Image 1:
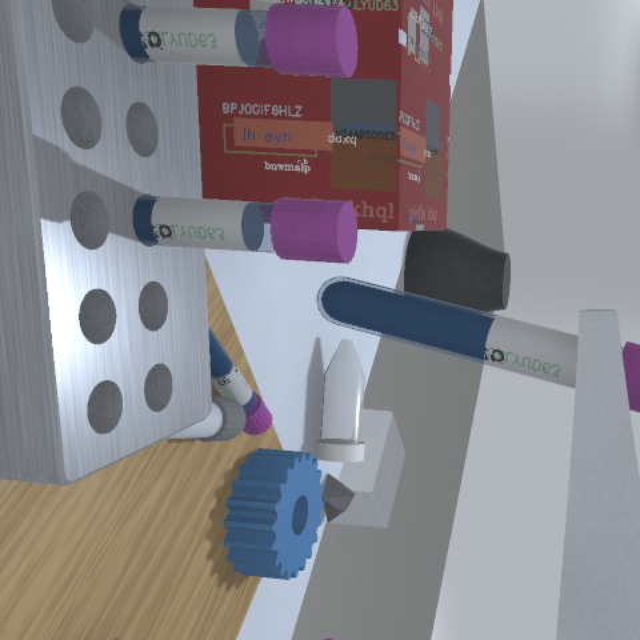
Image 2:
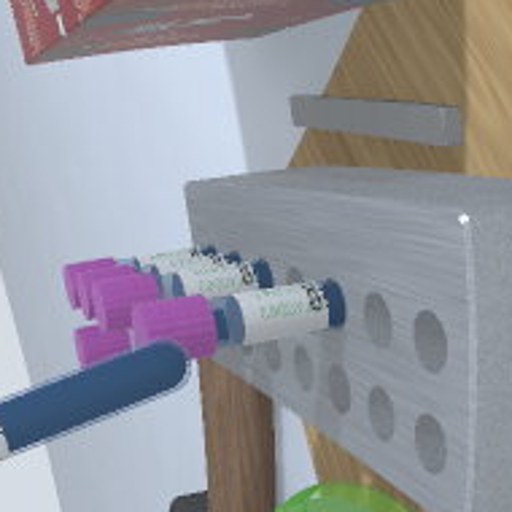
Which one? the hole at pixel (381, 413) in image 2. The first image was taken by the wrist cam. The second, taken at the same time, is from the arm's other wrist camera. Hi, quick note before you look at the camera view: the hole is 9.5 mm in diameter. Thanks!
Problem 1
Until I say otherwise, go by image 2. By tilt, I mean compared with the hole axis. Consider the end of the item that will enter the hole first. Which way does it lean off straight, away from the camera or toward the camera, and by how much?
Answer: Away from the camera, 6.0°
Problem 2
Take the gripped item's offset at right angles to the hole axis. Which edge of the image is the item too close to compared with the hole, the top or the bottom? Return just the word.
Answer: top
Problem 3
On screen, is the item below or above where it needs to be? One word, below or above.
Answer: above
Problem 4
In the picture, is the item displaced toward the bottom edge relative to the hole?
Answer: No
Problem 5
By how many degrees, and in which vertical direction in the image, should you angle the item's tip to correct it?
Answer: 10.2° down
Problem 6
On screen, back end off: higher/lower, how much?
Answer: Lower, 10.2°
